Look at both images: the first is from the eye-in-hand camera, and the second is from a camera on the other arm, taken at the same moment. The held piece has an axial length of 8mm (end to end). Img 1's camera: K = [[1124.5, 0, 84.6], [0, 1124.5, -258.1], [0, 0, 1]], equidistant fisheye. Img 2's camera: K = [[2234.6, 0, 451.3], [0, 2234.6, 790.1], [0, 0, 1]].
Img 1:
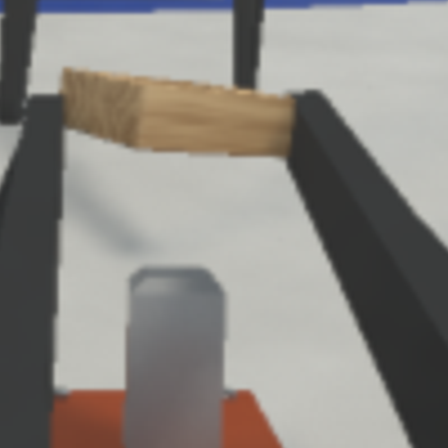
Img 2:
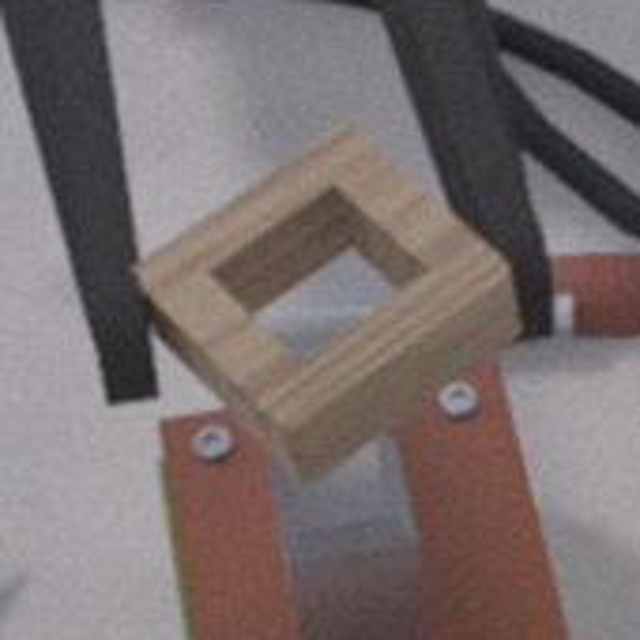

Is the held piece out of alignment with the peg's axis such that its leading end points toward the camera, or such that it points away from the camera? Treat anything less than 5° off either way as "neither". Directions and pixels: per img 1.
neither
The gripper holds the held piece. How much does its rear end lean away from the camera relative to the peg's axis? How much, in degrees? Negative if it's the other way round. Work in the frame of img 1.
-1.4
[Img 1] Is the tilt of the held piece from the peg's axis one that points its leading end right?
No
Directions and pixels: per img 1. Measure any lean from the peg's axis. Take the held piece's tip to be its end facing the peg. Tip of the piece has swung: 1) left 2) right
1
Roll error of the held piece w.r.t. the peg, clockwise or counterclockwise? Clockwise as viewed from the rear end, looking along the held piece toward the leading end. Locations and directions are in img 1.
Counterclockwise
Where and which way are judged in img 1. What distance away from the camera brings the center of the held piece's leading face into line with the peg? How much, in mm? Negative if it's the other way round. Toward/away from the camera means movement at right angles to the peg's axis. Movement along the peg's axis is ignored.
2.8
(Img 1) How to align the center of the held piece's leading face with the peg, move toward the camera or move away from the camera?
Away
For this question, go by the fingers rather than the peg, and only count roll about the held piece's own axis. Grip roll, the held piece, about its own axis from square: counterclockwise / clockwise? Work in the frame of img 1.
Counterclockwise
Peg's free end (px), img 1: (175, 271)
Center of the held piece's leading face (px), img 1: (168, 142)
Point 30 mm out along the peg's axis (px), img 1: (180, 51)
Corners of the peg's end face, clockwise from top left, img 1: (143, 266), (203, 266), (209, 276), (147, 276)
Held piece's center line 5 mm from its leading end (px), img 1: (173, 105)
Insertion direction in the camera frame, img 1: [-0.02, 0.96, -0.29]
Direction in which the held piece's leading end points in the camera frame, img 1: [-0.14, 0.96, -0.25]
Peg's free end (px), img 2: (338, 486)
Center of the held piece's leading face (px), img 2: (335, 333)
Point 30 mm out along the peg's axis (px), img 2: (309, 263)
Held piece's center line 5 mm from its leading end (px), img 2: (324, 294)
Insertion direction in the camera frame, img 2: [0.03, 0.47, 0.88]
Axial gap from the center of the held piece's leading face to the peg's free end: 17.9 mm
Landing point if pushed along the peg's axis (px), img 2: (350, 459)
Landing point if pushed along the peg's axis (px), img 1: (165, 274)
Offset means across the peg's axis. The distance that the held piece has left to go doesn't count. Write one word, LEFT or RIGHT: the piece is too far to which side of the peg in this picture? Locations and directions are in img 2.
RIGHT
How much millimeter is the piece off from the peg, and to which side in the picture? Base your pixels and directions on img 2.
1.4 mm to the right
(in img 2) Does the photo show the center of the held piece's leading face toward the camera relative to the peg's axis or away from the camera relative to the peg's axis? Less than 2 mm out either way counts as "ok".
Away
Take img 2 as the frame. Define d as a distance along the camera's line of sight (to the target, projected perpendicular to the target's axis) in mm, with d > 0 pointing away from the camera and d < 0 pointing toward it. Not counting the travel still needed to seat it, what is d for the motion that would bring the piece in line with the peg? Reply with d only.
-2.8
